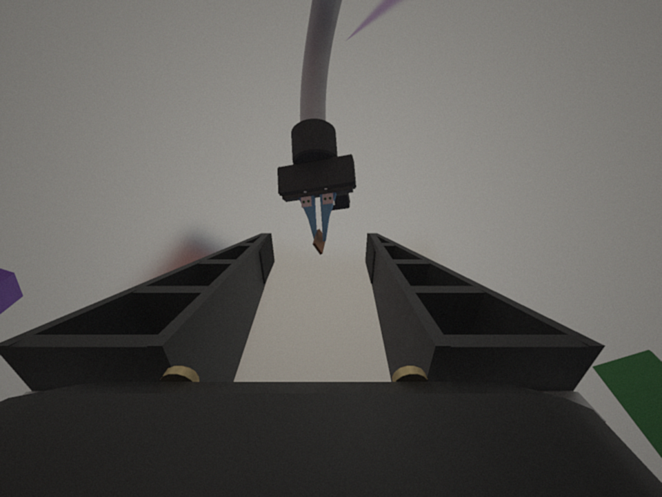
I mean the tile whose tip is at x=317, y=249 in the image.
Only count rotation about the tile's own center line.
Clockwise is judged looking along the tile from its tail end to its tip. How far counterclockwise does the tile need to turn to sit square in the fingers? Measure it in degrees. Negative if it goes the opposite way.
+21

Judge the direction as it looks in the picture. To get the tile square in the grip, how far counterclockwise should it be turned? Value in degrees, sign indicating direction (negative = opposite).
-21

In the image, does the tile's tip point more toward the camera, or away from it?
Toward
